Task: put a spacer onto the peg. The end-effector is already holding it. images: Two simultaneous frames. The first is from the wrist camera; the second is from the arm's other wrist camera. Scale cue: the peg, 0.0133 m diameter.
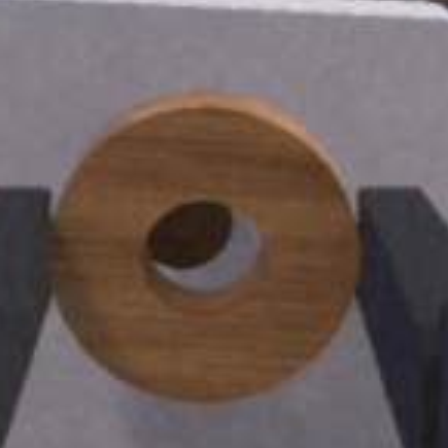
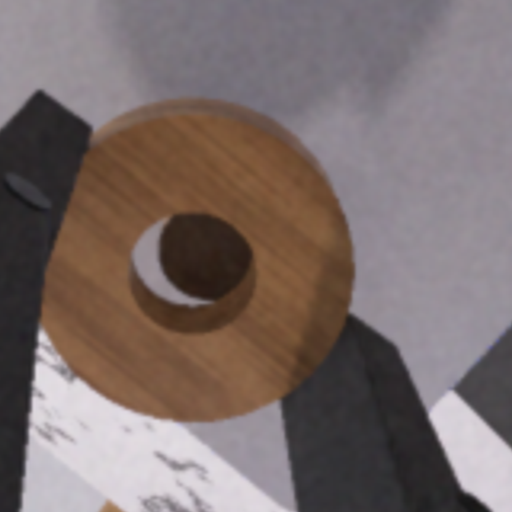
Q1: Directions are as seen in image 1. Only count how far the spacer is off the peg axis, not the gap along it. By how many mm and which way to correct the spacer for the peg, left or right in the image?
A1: 2.3 mm left
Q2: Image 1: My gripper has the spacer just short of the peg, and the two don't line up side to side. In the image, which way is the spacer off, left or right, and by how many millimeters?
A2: Right, 2.3 mm
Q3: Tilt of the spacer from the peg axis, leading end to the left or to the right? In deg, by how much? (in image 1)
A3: right, 4°
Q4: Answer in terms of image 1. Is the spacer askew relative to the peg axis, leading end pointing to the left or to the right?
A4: right
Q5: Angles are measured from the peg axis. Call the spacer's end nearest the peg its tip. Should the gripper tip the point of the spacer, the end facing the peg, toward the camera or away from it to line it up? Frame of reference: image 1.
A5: Toward the camera
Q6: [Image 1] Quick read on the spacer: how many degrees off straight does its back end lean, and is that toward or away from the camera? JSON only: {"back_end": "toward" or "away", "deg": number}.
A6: {"back_end": "toward", "deg": 4}
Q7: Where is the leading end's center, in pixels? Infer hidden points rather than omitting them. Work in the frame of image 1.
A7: (203, 234)
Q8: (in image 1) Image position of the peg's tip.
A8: (183, 224)
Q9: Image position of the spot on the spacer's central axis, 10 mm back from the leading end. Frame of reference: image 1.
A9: (203, 258)
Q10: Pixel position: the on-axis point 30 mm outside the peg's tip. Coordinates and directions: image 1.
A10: (202, 317)
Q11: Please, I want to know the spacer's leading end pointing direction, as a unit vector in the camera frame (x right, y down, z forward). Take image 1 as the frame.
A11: [0.00, -0.30, 0.95]
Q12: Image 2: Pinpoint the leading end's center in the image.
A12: (192, 247)
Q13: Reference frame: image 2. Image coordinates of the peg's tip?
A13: (208, 251)
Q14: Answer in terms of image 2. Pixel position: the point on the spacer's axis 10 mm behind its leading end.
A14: (192, 272)
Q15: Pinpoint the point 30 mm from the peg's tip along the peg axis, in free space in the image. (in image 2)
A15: (203, 306)
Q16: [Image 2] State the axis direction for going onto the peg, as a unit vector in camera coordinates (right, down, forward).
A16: [0.03, -0.20, 0.98]
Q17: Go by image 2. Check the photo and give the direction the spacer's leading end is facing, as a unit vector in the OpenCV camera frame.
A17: [0.00, -0.30, 0.95]
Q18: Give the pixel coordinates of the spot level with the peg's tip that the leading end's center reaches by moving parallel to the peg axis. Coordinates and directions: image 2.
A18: (193, 241)
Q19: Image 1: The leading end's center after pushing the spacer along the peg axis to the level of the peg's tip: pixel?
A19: (201, 222)
